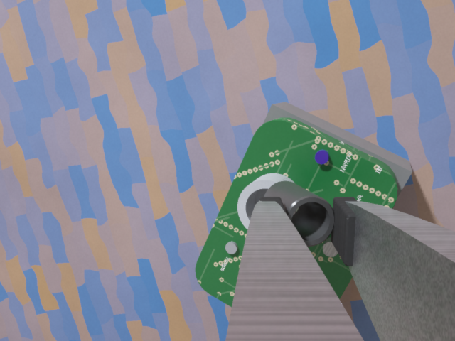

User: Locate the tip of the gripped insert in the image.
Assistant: x=284, y=202
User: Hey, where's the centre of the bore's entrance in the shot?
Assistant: x=265, y=209
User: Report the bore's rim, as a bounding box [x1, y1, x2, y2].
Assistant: [245, 188, 286, 229]
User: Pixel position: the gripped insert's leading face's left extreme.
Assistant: x=263, y=202
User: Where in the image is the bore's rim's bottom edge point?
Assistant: x=265, y=229
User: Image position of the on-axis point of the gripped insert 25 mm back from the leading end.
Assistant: x=306, y=218
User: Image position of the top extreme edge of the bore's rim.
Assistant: x=266, y=188
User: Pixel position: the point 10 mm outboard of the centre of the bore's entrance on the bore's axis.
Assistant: x=259, y=216
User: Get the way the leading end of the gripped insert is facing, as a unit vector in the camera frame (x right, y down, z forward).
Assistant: [-0.16, -0.14, 0.98]
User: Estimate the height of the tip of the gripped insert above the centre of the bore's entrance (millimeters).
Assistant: 4.9 mm
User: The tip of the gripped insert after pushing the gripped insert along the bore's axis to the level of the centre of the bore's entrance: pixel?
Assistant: x=286, y=199
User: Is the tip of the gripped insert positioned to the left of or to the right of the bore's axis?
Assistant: Right
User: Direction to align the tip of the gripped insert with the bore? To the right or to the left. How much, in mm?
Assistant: Left, 7.9 mm
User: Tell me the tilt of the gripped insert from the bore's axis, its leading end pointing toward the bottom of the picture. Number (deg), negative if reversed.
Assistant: 3
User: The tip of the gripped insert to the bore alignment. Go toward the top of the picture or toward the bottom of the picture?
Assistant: Down
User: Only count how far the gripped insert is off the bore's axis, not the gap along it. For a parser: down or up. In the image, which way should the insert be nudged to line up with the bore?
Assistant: down
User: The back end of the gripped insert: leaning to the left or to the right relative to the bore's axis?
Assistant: Right
